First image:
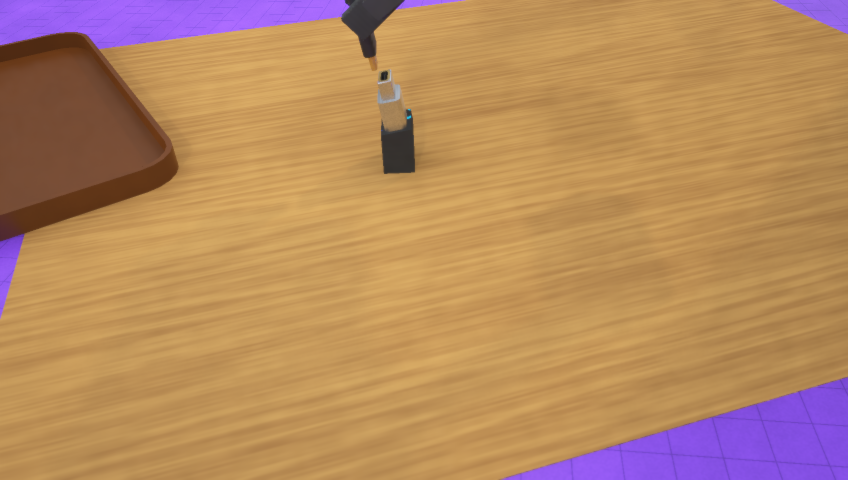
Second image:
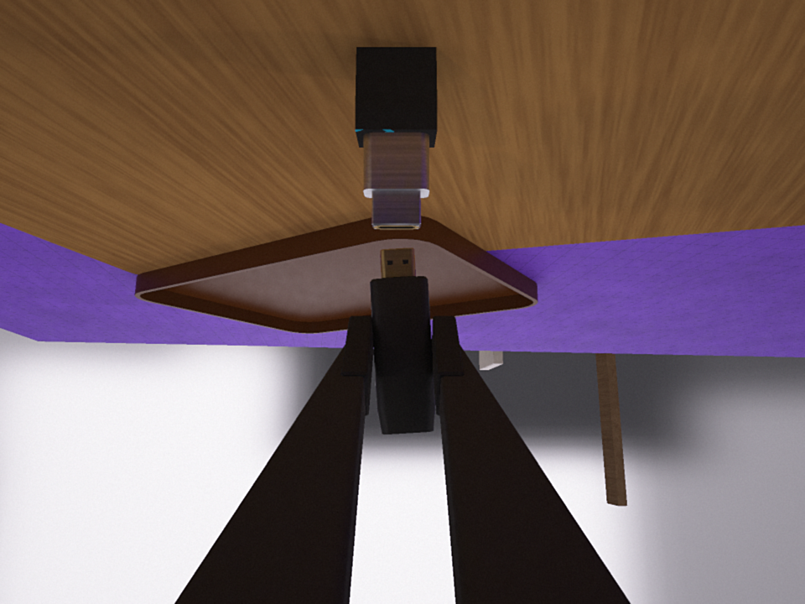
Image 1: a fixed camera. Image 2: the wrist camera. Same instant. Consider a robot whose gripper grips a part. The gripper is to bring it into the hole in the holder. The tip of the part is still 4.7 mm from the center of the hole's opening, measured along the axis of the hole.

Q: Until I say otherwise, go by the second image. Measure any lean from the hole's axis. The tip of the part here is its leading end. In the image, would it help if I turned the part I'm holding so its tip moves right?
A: Yes
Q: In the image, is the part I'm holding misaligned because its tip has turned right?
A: No
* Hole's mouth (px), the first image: [384, 75]
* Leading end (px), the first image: [374, 66]
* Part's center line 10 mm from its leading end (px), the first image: [368, 43]
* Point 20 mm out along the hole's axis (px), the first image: [371, 27]
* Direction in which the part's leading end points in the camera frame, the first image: [0.20, 0.73, 0.65]
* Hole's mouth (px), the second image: [396, 227]
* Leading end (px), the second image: [397, 249]
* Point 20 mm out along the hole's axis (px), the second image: [396, 312]
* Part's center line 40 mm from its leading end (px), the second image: [406, 418]
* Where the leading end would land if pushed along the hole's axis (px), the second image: [397, 229]
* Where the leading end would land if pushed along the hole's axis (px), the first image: [377, 77]
